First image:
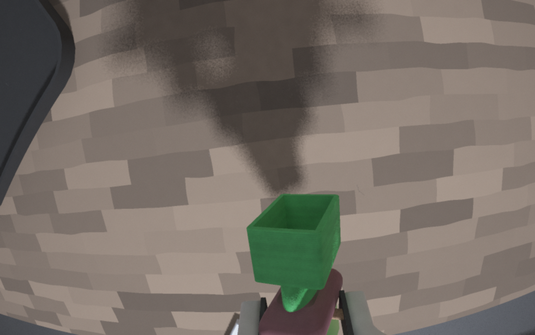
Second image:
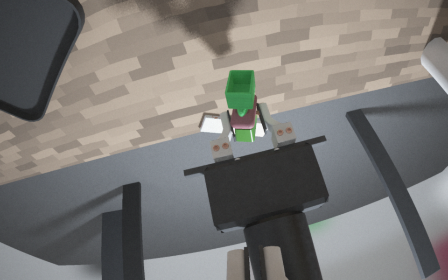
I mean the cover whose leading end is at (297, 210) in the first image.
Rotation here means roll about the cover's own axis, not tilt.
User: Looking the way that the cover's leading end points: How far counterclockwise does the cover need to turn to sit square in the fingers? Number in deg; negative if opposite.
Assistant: -19
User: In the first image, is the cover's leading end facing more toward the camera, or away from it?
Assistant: Toward
